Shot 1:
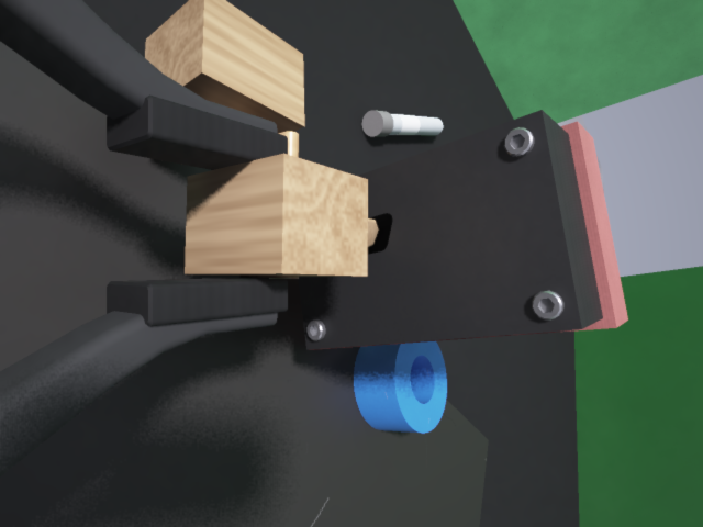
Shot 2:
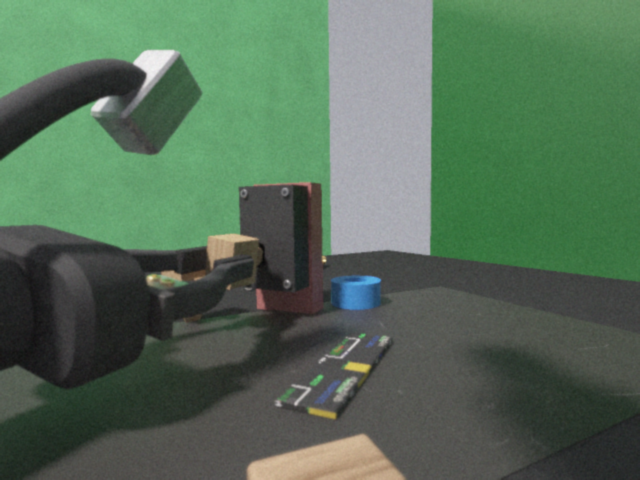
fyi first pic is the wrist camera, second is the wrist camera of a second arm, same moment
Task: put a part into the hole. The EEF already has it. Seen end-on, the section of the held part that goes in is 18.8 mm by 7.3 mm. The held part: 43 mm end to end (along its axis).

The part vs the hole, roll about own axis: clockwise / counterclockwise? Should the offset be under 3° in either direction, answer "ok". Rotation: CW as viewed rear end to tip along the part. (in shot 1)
Clockwise
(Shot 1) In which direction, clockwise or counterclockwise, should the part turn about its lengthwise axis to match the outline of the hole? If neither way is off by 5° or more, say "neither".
Counterclockwise
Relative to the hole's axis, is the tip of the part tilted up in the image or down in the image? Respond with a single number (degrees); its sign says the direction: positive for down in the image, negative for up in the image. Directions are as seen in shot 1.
2
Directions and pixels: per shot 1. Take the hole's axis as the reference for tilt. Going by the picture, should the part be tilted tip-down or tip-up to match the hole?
tip-up
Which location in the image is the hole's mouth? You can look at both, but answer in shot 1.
(361, 237)
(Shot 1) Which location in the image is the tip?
(360, 237)
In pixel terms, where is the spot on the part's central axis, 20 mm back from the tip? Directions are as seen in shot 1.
(309, 230)
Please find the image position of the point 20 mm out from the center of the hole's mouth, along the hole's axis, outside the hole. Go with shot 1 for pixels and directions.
(311, 234)
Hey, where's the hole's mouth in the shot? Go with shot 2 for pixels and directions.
(259, 254)
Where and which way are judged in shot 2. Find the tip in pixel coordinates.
(259, 255)
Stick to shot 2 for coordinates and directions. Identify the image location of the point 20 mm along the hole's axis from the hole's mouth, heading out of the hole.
(243, 258)
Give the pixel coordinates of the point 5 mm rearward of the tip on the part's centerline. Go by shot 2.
(255, 256)
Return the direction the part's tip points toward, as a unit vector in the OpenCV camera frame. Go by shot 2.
[0.46, -0.08, 0.88]
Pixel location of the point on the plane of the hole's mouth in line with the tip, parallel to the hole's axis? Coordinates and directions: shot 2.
(259, 255)
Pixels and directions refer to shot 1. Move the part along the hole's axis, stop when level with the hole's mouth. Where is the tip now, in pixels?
(361, 238)
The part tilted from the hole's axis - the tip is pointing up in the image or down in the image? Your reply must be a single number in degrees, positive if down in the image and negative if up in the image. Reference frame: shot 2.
1
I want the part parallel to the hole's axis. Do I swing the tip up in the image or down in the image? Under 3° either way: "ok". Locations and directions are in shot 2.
ok
